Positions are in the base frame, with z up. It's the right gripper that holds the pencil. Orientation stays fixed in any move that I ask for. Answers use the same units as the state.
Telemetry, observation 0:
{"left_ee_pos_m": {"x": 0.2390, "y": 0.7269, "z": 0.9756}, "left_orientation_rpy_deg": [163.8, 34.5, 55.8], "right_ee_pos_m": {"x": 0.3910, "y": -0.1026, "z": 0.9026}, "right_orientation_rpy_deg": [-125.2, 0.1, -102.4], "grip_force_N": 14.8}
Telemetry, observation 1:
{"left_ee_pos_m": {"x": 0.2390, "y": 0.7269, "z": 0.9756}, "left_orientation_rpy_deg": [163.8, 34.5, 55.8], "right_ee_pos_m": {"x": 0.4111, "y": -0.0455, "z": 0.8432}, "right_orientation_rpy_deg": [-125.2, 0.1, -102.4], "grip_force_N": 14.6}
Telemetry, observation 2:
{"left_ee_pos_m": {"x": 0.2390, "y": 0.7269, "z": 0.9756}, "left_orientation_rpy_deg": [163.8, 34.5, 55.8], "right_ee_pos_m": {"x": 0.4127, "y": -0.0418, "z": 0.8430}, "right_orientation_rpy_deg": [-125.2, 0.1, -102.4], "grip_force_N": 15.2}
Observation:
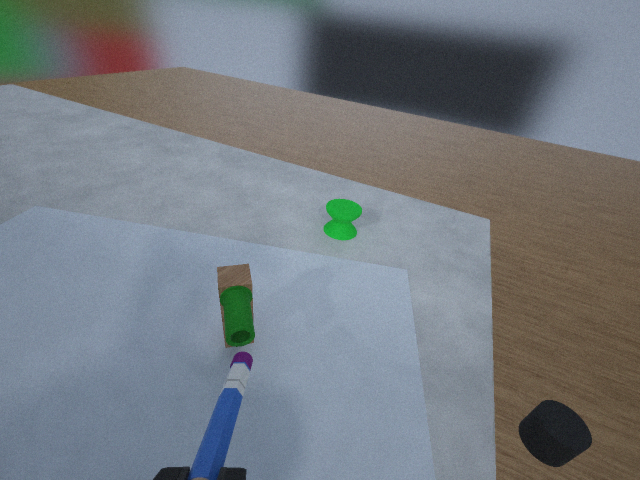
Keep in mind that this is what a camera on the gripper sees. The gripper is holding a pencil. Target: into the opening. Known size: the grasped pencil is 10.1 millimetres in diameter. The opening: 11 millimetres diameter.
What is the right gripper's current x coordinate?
0.4127
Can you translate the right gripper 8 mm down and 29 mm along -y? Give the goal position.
{"x": 0.4127, "y": -0.0708, "z": 0.8350}
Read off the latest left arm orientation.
[163.8, 34.5, 55.8]
